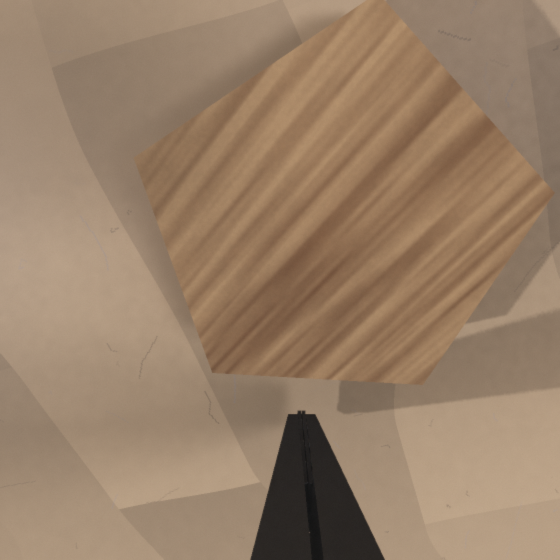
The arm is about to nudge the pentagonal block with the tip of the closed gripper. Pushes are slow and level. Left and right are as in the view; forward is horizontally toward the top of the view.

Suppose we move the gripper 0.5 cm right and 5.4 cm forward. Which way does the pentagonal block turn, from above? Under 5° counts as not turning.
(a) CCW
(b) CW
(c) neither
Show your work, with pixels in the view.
The push goes from (300, 431) to (324, 257).
In the view, it goes mostly up.
The center of mass is at (333, 225).
The push's line passes through the center of mass.
Pushing up, through the center of mass, slides it with almost no turn.
Answer: c
